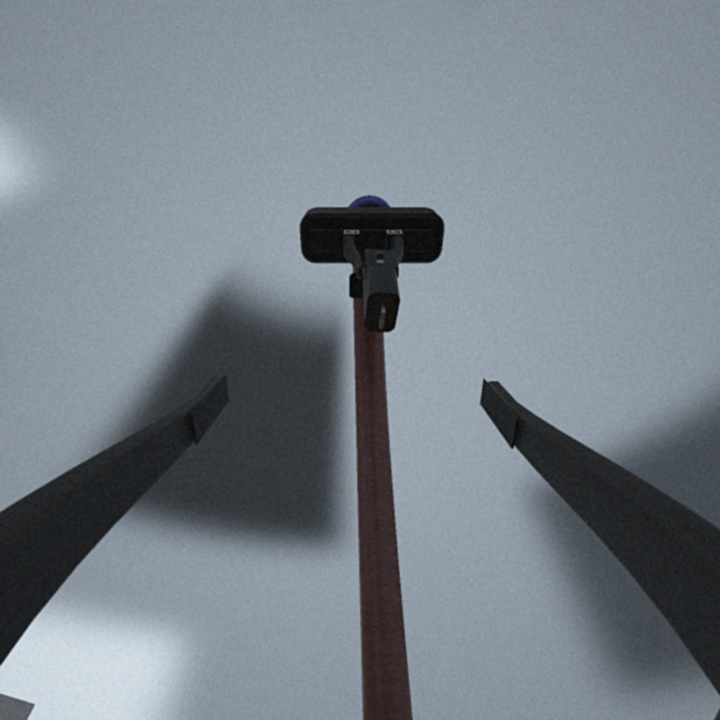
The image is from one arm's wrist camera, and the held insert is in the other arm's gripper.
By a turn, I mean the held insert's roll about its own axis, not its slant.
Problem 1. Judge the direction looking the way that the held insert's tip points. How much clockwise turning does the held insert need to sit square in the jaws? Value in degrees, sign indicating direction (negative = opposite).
4
